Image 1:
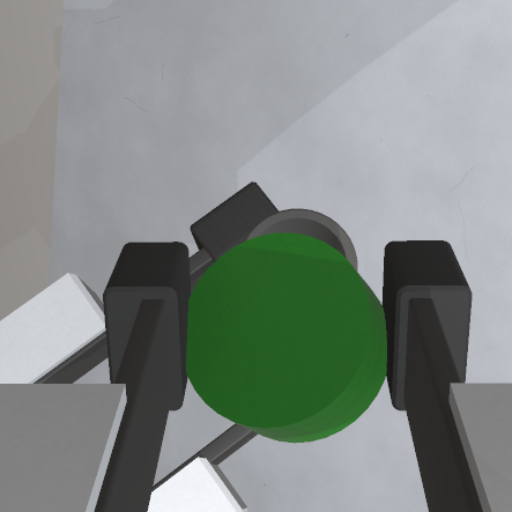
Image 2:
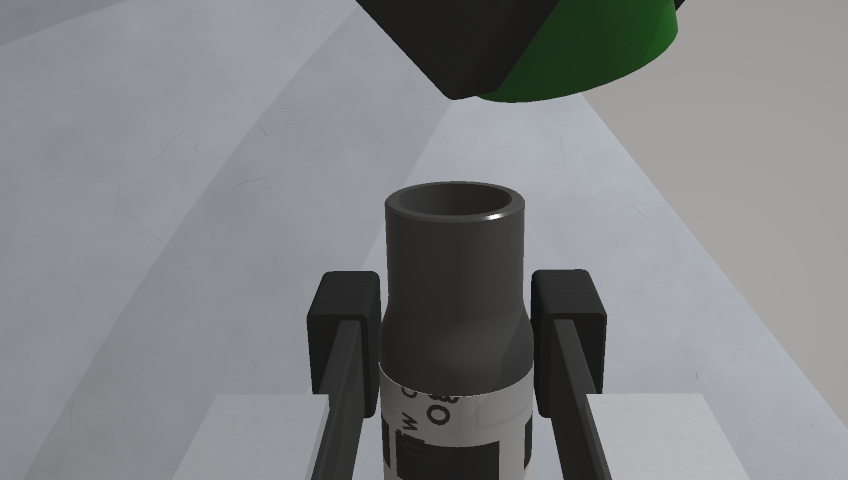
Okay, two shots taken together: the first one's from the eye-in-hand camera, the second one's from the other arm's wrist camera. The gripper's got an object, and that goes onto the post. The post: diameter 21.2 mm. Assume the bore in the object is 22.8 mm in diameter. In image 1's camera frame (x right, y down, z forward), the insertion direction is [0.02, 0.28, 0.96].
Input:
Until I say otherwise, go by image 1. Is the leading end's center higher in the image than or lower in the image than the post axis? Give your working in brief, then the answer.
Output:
Leading end at [300, 349], post at [297, 265]
Gap along the axis ≈ 22.1 mm
Pushed straight on, it lands at [298, 369]
Its miss has a component of 104.3 px down in the image
Scale that way ≈ 5.71 px/mm
Offset = 104.3 / 5.71 = 18.3 mm
Answer: lower
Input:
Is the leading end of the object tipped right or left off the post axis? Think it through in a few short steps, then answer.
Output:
Leading end at [300, 349]
10 mm back along its center line: [277, 331]
If it were straight, that would be at [301, 338]
The difference has a component of 23.9 px left
At about 7.34 px/mm, that's 23.9 / 7.34 = 3.3 mm
Its back end leans asin(3.3 / 10) = 19° that way, so its leading end points right
Answer: right
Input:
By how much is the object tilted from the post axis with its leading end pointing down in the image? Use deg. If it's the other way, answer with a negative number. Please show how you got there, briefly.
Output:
Leading end at [300, 349]
10 mm back along its center line: [277, 331]
If it were straight, that would be at [301, 338]
The difference has a component of 7.8 px up in the image
At about 7.27 px/mm, that's 7.8 / 7.27 = 1.1 mm
Its back end leans asin(1.1 / 10) = 6° that way, so its leading end points down in the image
Answer: 6
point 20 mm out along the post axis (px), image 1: [299, 233]
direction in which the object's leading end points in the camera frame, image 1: [0.35, 0.36, 0.87]
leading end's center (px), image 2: [567, 54]
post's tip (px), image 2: [454, 198]
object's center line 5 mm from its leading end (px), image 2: [559, 17]
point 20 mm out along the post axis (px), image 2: [453, 63]
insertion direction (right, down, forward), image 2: [0.02, 0.94, 0.33]
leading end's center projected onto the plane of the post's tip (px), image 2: [561, 219]
